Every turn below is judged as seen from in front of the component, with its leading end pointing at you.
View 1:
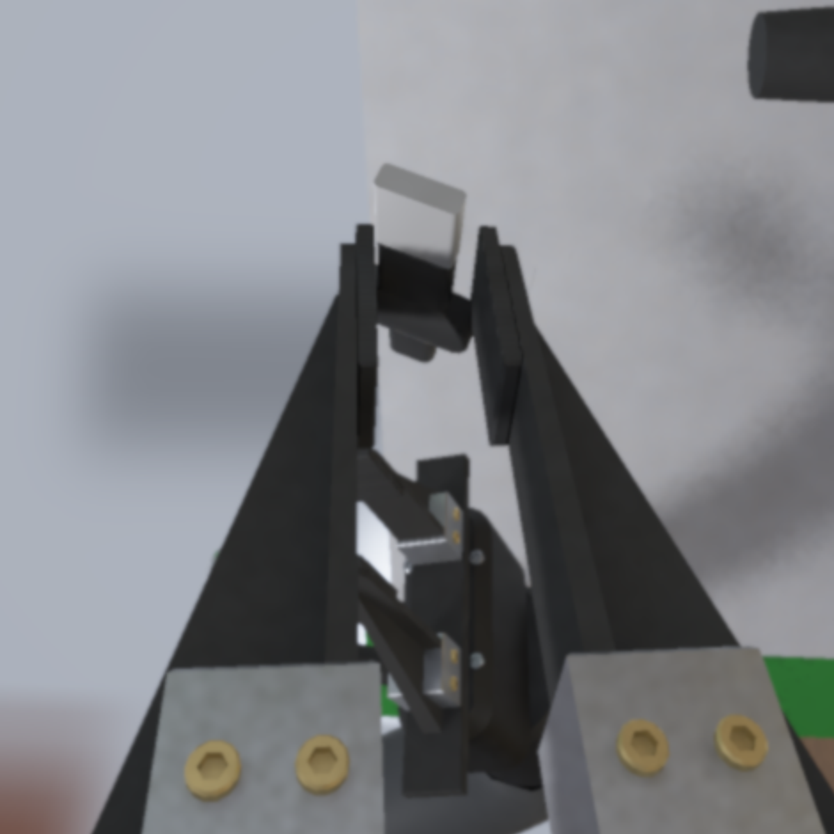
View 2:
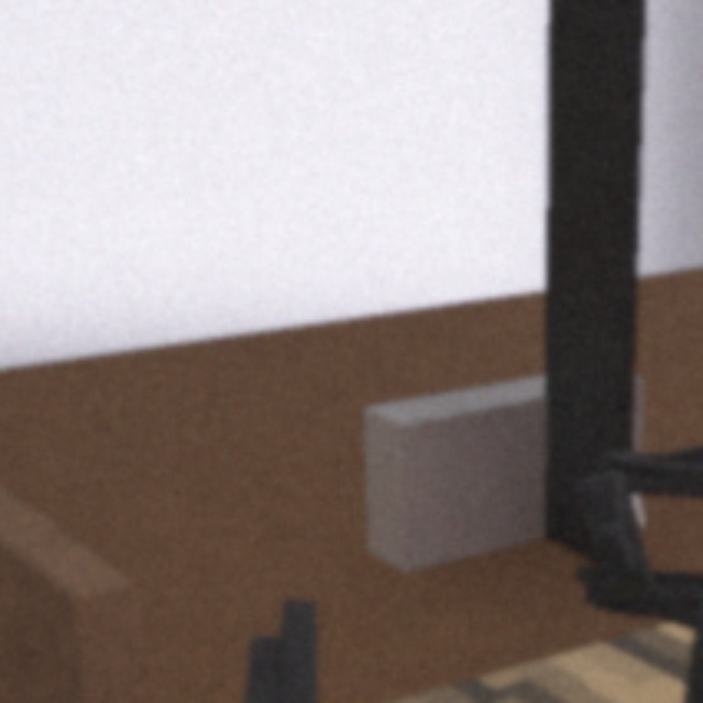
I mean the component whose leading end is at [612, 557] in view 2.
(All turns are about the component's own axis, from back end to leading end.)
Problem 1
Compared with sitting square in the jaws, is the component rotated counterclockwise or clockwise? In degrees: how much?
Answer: Counterclockwise, 24°
